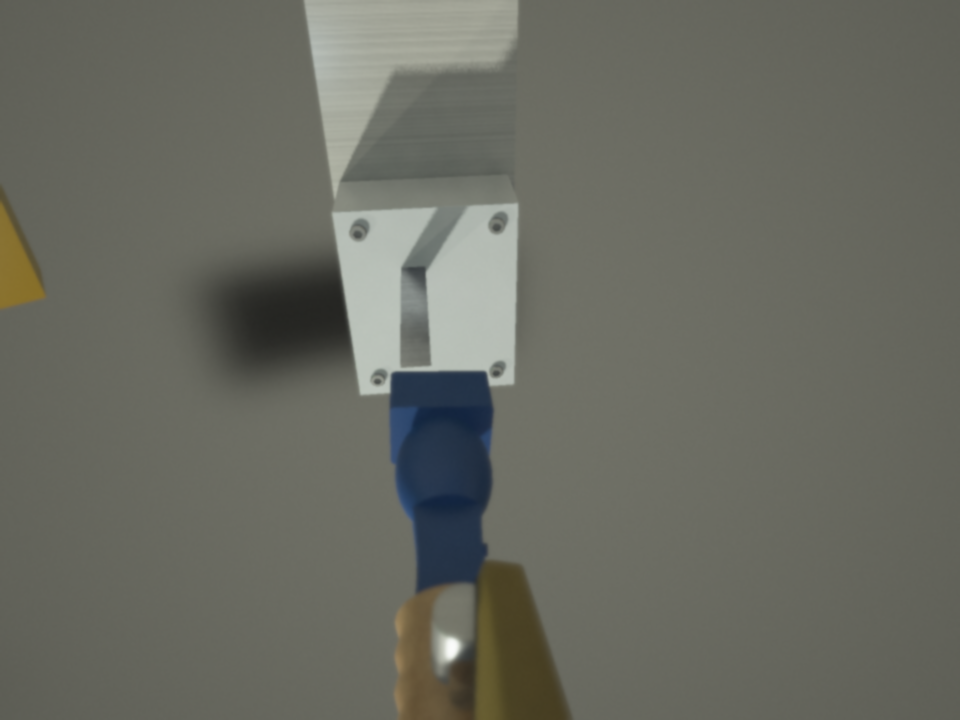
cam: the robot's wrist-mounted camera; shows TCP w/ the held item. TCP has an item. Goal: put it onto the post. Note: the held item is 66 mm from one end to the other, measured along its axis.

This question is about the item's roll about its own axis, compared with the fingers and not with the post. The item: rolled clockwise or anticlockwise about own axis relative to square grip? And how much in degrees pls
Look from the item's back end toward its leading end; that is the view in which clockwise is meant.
10° anticlockwise
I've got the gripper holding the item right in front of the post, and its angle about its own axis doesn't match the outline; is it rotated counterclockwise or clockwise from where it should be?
It's rotated 4° clockwise from where it should be.
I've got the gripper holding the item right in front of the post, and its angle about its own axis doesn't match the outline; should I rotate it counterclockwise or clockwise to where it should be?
Rotate it 4° counterclockwise.
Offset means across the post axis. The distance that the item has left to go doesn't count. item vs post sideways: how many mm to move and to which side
4 mm, left
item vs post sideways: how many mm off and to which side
4 mm, right
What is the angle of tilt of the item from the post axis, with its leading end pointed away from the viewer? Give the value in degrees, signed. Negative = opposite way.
0
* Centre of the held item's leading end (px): (438, 398)
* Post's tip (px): (415, 363)
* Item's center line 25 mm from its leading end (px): (445, 498)
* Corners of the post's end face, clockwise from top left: (399, 361), (431, 359), (431, 366), (400, 368)
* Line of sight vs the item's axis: 39°
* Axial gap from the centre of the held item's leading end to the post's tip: 11 mm
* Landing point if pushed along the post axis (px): (436, 363)
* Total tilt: 0°
